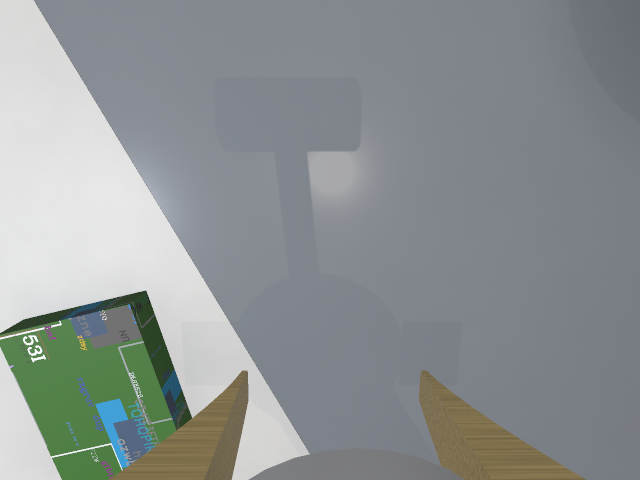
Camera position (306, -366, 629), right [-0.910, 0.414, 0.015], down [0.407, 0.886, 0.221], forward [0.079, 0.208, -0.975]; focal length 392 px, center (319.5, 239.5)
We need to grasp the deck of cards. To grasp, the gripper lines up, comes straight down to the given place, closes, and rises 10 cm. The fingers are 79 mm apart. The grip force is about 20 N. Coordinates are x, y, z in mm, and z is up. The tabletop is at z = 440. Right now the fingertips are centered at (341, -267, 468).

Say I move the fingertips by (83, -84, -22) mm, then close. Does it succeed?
No

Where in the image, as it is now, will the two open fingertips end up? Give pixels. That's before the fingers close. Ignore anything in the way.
(24, 282) and (187, 282)

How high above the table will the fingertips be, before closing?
6 mm

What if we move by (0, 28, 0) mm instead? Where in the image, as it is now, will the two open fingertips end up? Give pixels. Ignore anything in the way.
(274, 431) and (440, 431)

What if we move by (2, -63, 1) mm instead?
(177, 267) and (363, 268)

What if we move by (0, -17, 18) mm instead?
(221, 376) and (416, 376)
